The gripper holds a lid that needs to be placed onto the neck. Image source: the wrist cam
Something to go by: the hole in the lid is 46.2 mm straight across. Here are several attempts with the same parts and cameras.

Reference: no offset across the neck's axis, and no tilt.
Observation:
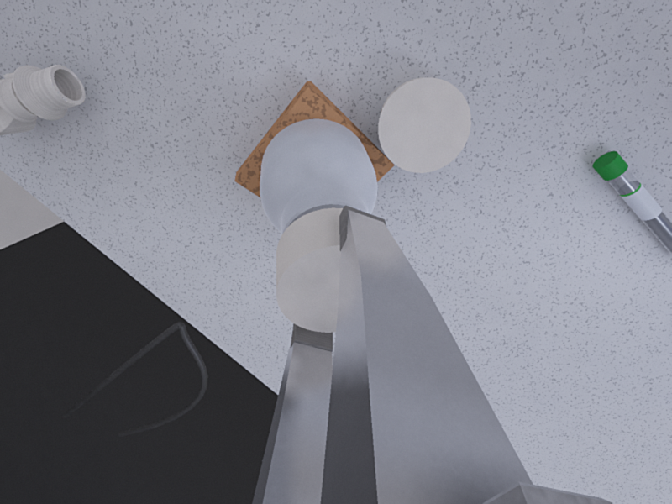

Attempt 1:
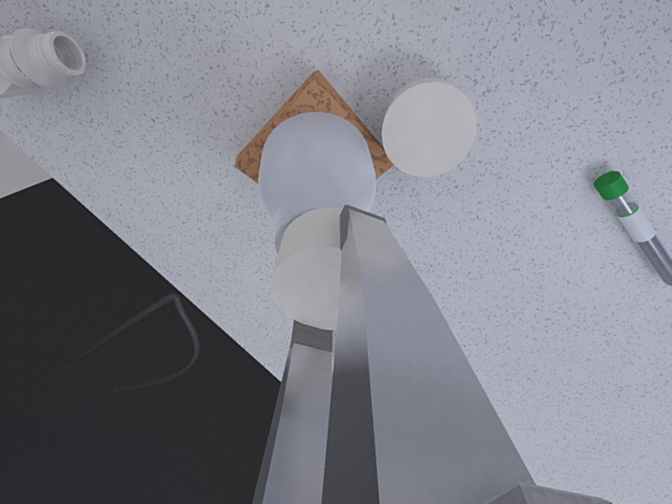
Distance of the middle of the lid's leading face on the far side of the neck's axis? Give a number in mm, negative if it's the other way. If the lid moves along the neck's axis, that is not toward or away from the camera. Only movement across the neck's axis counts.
-4.5

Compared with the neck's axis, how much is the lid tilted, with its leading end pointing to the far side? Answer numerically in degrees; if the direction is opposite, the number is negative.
4
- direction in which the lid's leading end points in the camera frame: [0.05, -0.66, 0.75]
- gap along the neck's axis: 9.3 mm

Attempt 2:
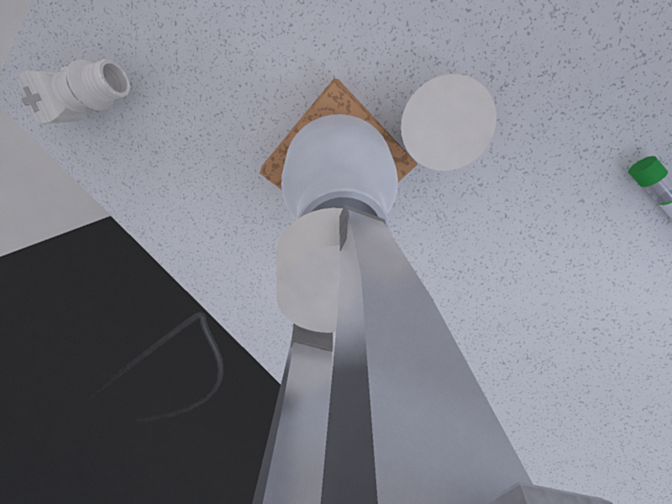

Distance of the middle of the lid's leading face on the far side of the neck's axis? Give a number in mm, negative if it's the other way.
4.2

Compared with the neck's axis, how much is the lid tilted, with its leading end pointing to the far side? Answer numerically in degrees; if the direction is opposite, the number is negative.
-3
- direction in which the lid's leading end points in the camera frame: [-0.13, -0.63, 0.77]
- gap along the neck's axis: 11.6 mm
